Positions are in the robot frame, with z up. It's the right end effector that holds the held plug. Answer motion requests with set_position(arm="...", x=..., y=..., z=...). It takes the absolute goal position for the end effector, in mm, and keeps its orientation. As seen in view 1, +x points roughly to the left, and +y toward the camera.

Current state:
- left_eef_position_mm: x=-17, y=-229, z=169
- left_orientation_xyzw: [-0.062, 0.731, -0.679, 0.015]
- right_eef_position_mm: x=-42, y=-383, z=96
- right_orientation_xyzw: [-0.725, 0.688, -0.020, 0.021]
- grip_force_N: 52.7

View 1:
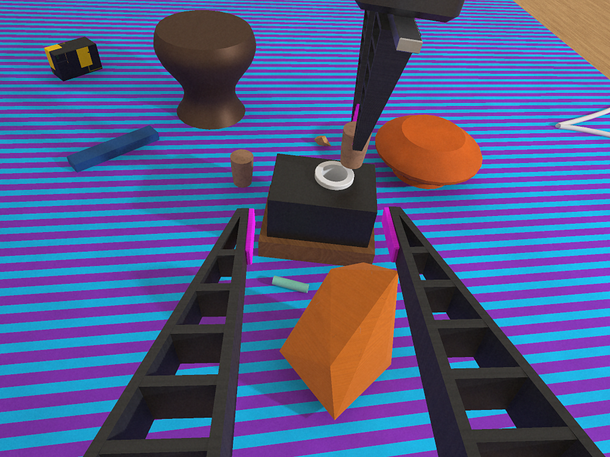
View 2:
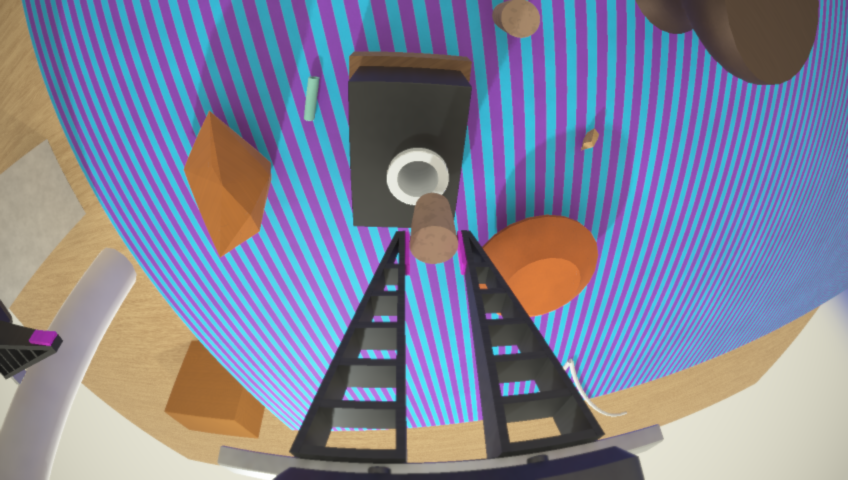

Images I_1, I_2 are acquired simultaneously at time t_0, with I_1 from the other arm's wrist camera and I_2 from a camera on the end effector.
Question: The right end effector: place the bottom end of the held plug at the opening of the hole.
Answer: set_position(arm="right", x=-31, y=-376, z=90)
